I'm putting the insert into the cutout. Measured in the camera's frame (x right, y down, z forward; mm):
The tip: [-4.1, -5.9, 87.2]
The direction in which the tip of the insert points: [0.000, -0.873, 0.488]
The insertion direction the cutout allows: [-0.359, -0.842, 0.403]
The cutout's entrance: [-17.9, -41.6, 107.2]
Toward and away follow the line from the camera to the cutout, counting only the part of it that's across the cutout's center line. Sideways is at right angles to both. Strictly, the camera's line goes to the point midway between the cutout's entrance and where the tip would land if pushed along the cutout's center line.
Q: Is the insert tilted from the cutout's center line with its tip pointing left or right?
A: right
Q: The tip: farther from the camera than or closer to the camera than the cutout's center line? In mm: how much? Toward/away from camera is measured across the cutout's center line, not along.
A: 3 mm closer
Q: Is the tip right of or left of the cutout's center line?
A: left
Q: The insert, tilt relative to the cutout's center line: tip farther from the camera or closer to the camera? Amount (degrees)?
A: 7.3 degrees farther
